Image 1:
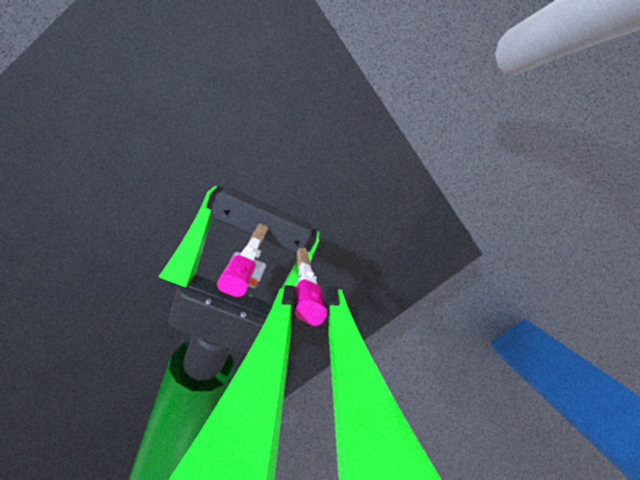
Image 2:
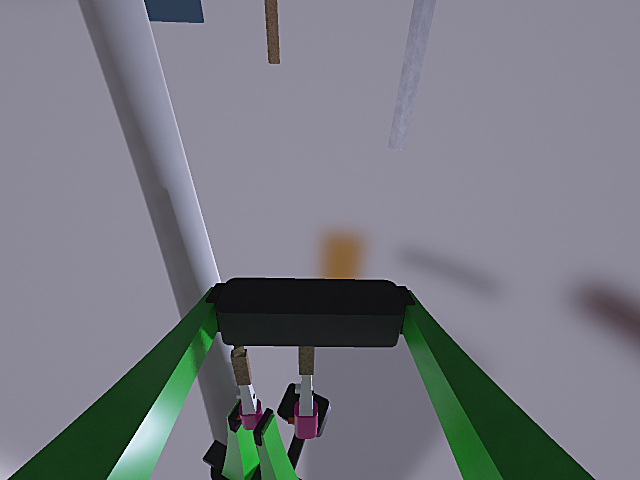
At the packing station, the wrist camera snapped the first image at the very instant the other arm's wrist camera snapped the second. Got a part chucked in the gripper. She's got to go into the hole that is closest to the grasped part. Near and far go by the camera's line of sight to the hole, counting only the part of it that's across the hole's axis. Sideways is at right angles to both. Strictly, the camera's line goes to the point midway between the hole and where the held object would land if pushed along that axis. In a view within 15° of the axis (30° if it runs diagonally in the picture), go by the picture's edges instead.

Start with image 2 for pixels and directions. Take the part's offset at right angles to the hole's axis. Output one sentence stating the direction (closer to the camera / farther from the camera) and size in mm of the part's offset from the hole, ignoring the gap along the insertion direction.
The part is 2 mm farther from the camera.
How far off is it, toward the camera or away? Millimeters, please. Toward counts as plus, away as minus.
-2 mm
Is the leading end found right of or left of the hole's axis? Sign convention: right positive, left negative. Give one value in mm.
-4
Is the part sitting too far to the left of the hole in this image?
Yes
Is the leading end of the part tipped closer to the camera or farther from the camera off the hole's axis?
Closer
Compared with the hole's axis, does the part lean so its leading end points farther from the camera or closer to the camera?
Closer
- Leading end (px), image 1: (302,250)
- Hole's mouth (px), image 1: (297,242)
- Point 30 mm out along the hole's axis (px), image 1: (294,258)
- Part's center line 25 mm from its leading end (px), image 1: (303,261)
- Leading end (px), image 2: (237,345)
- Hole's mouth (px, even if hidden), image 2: (244,330)
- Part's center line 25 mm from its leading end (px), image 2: (242,371)
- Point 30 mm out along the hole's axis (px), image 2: (250,371)
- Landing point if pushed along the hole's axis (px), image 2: (234,330)
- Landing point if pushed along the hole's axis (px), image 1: (302,244)
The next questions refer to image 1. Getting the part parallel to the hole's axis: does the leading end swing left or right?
Right
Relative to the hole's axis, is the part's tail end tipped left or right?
Right
